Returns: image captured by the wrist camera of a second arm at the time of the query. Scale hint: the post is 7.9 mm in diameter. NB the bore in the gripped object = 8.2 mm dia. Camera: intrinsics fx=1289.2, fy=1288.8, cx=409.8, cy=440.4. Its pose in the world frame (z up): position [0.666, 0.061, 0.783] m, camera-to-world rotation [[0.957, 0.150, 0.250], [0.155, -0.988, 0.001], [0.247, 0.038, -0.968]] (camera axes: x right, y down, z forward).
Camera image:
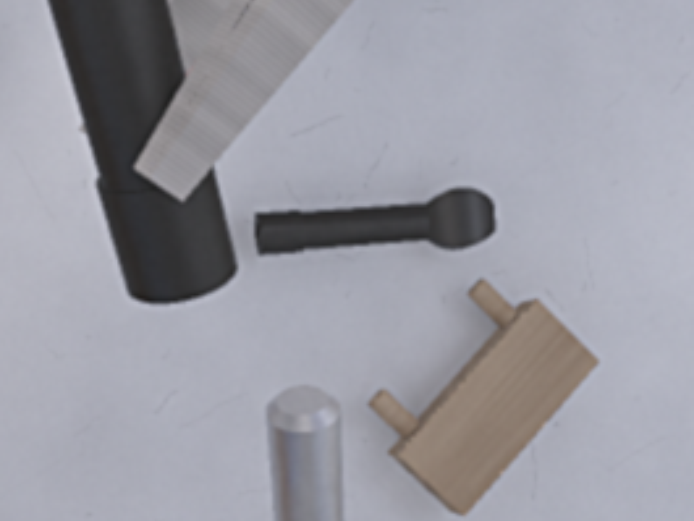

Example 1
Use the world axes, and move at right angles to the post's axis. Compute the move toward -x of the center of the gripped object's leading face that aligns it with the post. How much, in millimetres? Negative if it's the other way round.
-12
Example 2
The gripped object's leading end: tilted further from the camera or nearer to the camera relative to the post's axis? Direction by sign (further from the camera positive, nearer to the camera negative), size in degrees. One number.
-6
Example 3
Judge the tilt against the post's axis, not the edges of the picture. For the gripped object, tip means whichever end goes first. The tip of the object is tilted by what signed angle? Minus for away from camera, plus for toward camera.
+6°
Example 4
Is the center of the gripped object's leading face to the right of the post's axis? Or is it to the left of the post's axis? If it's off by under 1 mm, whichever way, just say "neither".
Left
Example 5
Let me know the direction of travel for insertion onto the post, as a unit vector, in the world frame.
[0.27, -0.79, -0.55]
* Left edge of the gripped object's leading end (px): (127, 291)
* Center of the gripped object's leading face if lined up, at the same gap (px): (301, 382)
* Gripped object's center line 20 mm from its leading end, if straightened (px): (164, 115)
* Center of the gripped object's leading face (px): (183, 280)
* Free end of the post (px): (302, 400)
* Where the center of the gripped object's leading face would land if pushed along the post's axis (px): (185, 296)
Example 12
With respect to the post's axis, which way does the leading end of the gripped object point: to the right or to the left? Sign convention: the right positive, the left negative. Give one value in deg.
8
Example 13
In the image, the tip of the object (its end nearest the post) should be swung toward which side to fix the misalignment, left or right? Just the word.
left
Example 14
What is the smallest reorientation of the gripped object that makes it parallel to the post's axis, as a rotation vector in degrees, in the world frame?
[6, 6, -6]
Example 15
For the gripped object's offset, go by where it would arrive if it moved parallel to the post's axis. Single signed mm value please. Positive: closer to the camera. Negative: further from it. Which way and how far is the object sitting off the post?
-23
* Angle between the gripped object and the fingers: 50°
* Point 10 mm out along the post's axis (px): (298, 317)
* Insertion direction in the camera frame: [0.00, 0.80, 0.60]
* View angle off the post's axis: 55°
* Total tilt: 10°
